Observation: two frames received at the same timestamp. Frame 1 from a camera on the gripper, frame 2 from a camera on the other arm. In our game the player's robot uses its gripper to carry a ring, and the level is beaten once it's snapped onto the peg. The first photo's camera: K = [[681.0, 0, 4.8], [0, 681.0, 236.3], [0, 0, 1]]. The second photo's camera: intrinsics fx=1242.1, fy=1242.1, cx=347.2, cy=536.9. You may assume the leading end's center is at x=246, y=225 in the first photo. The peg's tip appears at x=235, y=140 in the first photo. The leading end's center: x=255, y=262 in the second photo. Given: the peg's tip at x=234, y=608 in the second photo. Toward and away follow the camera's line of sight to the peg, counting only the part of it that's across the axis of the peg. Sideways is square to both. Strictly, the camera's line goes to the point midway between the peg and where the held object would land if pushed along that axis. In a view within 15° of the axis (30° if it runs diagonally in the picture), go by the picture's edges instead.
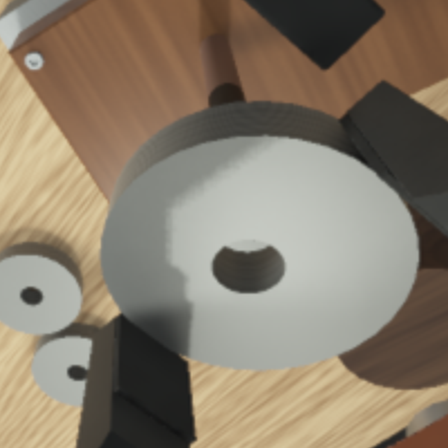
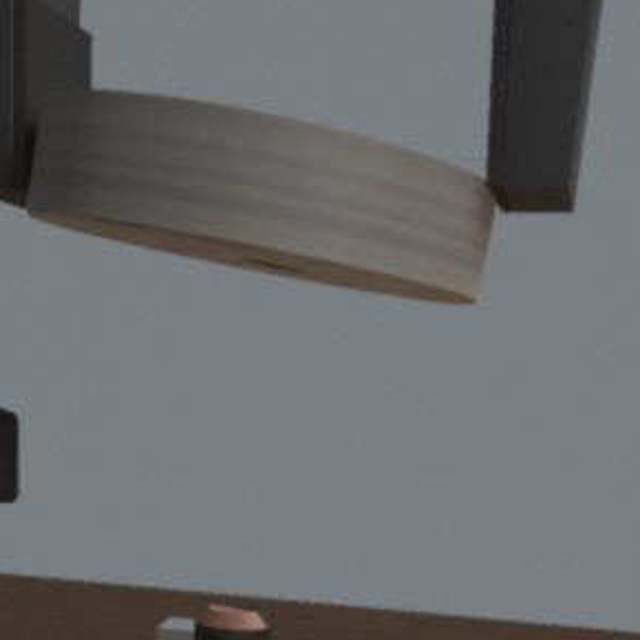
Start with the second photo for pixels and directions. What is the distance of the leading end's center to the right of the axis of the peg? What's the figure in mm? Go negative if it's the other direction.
-0.2
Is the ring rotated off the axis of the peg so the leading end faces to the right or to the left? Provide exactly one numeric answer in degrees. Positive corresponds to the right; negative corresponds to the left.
-6.4
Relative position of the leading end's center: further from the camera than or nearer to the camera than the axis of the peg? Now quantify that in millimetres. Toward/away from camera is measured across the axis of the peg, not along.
Nearer, 1.6 mm
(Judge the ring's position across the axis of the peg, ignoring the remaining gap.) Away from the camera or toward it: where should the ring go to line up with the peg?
Away from it
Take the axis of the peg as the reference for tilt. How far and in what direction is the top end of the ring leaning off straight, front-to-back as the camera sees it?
2.2° toward the camera
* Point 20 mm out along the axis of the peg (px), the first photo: x=247, y=192
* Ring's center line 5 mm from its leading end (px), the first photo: x=247, y=246
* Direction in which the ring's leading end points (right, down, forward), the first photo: [0.26, -0.60, 0.76]
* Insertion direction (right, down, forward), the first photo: [0.19, -0.53, 0.83]
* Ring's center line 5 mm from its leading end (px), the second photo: x=265, y=205
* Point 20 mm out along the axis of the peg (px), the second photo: x=248, y=394
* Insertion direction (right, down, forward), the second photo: [-0.08, 0.99, 0.13]
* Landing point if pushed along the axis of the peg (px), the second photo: x=232, y=611
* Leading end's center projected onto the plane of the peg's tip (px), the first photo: x=228, y=136
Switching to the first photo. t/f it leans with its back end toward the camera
false
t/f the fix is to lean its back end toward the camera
true
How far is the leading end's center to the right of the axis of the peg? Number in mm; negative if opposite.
-1.1
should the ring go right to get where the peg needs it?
yes
